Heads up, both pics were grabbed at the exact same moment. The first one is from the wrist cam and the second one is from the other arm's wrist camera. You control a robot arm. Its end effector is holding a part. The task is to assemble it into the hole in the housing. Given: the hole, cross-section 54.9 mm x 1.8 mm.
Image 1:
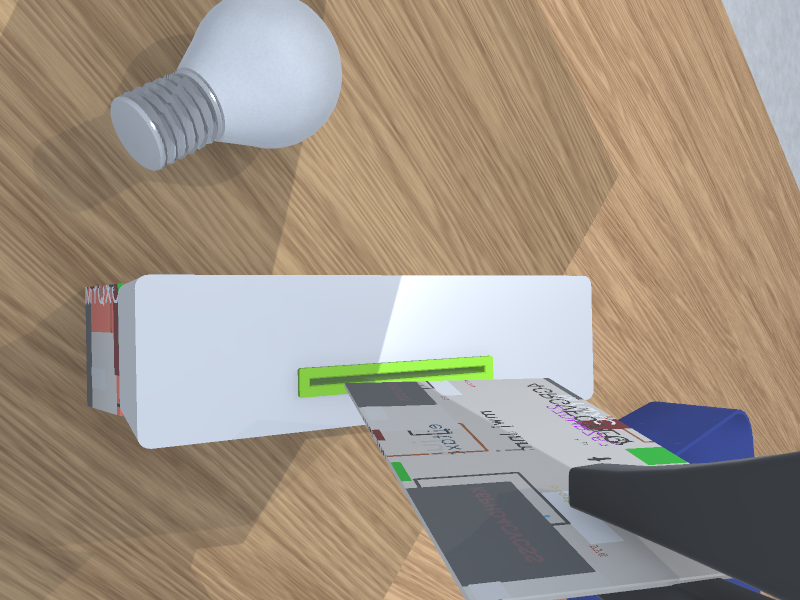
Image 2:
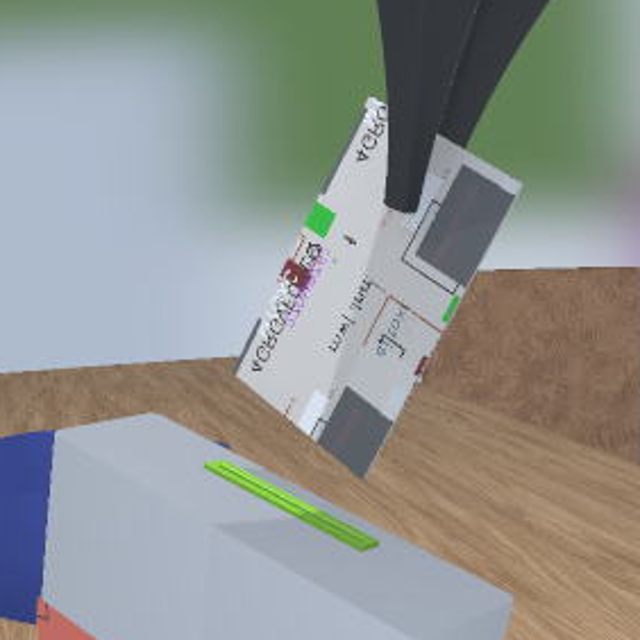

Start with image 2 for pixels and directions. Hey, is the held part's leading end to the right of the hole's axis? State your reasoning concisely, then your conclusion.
Tip at (295, 424), hole at (287, 500)
Gap along the axis ≈ 21.8 mm
Pushed straight in, it lands at (282, 498)
Its miss has a component of 5.5 px to the left
Scale that way ≈ 3.65 px/mm
Offset = 5.5 / 3.65 = 1.5 mm
=> no

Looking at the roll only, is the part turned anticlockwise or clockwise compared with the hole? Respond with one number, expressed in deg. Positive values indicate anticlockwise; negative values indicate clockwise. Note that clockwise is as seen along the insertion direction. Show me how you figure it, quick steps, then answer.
Across its tip, its midline runs from (235, 375) to (359, 477)
Matched to the hole, that would run from (235, 375) to (359, 477)
So it's rolled about 0°
=> 0

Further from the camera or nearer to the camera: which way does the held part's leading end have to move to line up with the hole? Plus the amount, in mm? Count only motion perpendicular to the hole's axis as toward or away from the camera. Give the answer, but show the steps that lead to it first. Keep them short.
Image 2: tip at (295, 424), hole at (287, 500)
Image 1: tip at (450, 382), hole at (403, 375)
Let g be the gap along the axis, d the offset away from image 2's camera, and s the offset to the right in image 2
s ≈ -1.5 mm
In image 2 it looks 20.5 mm out along the axis: 0.92 g + 0.39 d = 20.5
In image 1 it looks -0.6 mm across the axis (down is positive): 0.59 d + 0.81 s = -0.6
Solving: g = 21.8 mm, d = 1.0 mm
=> nearer, 1.0 mm
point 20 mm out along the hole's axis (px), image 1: (440, 382)
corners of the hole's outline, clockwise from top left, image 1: (312, 378), (483, 366), (483, 372), (312, 385)
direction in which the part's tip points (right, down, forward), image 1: [-0.25, -0.17, 0.95]
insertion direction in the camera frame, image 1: [-0.46, 0.02, 0.89]
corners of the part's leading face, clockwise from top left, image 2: (234, 375), (236, 375), (360, 477), (358, 477)
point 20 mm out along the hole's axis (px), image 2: (299, 433)
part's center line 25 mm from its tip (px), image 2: (336, 344)
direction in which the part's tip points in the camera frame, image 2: [-0.45, 0.83, 0.32]
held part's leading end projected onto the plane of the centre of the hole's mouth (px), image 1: (409, 374)

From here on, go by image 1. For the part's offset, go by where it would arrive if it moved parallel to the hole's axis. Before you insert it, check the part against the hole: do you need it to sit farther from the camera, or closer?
Closer

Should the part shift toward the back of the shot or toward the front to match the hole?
Toward the front

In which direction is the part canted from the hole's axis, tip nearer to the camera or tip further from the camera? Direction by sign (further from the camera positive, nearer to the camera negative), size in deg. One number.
+10

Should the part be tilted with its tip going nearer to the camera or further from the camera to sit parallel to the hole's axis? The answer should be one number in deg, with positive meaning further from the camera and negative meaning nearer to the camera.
-10
